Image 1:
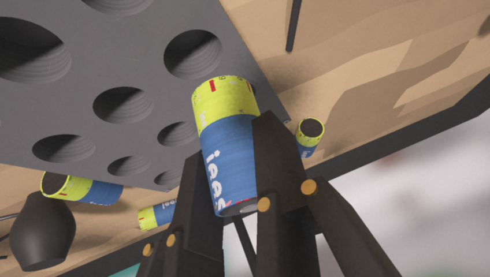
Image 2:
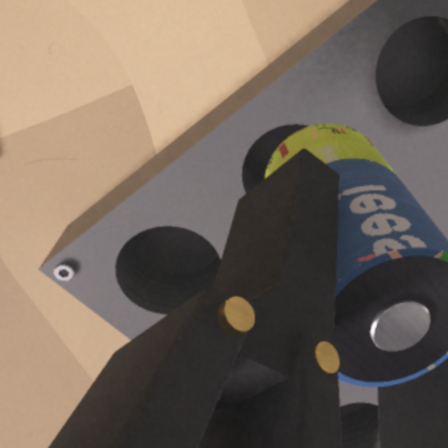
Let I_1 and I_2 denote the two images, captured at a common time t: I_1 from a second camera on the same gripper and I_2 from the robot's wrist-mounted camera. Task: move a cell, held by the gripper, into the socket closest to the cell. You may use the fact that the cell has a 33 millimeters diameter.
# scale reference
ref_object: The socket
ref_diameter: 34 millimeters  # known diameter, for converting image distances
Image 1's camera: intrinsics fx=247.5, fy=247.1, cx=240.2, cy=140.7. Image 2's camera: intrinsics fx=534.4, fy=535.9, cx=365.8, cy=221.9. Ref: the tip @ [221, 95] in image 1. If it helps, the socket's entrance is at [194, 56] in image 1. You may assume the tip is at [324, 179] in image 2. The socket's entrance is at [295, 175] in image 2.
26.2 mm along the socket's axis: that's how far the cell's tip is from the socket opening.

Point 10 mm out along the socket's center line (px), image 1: [199, 69]
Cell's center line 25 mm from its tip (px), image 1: [232, 135]
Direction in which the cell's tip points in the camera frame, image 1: [-0.25, -0.88, 0.41]
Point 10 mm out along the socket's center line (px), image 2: [298, 186]
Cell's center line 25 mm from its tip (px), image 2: [348, 225]
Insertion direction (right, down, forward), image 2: [-0.21, -0.42, 0.88]
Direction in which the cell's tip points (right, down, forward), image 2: [-0.29, -0.50, 0.82]
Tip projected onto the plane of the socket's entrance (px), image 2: [312, 151]
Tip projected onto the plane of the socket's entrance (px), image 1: [207, 63]

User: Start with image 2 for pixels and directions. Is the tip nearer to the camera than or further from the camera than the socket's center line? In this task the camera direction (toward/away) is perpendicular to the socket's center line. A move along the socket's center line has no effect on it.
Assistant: Nearer

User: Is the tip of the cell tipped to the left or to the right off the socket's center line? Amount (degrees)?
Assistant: 3° left

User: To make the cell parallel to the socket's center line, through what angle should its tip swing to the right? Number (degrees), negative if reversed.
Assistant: 3

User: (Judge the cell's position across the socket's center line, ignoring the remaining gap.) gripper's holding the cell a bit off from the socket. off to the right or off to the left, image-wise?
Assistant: to the right

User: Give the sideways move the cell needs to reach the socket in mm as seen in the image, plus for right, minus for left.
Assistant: -8 mm

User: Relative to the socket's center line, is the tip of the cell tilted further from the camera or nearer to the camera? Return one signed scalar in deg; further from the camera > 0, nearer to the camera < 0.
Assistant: -7
